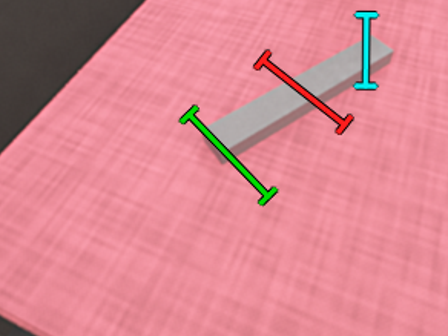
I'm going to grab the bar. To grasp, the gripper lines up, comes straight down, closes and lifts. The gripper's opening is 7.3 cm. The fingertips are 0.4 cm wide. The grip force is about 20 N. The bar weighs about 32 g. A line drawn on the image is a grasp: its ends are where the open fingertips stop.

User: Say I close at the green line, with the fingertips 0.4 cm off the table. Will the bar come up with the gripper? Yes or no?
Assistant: Yes
